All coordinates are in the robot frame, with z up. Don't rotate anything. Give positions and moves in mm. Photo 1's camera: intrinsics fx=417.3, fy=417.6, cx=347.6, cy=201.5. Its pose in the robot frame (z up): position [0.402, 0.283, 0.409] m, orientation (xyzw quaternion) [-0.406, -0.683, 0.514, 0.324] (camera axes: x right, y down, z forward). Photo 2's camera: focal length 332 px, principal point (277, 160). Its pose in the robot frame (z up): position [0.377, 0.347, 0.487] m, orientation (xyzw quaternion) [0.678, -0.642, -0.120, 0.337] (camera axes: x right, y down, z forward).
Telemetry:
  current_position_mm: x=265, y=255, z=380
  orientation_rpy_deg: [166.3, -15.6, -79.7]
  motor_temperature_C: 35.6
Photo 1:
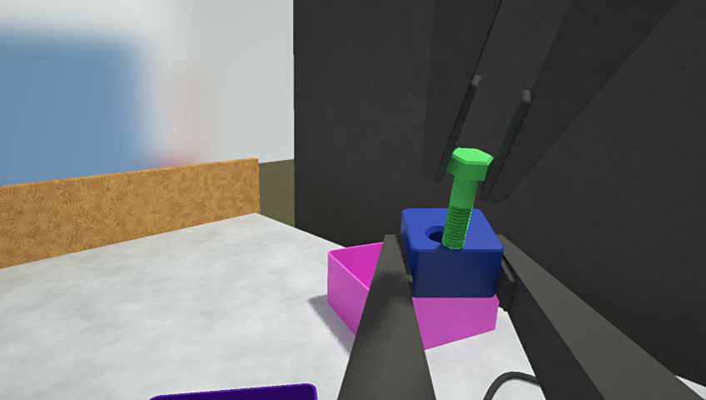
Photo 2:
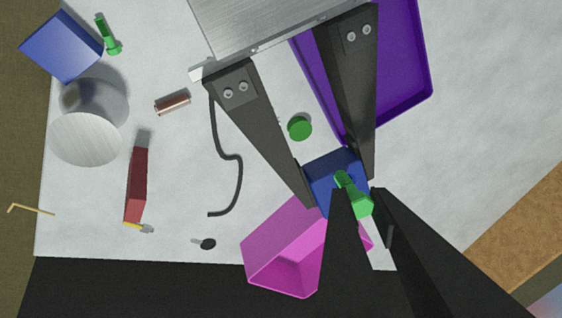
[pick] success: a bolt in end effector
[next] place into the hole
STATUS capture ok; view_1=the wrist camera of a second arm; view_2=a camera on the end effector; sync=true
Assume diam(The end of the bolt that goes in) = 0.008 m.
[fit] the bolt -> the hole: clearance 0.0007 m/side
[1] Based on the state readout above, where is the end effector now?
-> x=265, y=255, z=380

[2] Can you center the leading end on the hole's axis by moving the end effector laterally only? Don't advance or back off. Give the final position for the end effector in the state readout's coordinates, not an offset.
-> x=260, y=250, z=381

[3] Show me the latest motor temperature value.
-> 35.6 C
